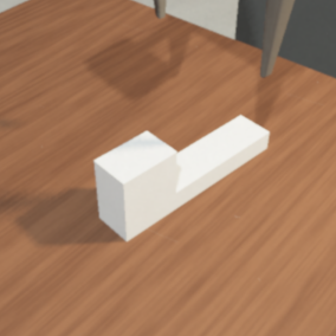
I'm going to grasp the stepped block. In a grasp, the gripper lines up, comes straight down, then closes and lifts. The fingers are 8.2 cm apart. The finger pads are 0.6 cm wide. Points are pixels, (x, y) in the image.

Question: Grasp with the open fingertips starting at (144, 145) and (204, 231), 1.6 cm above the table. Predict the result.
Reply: A finger catches its edge, and pushes it aside.
